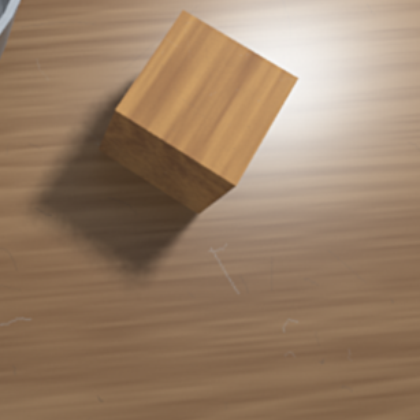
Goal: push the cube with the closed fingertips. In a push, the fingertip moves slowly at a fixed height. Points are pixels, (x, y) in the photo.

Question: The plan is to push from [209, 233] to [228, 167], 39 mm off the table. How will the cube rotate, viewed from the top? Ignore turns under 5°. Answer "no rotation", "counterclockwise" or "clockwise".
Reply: counterclockwise
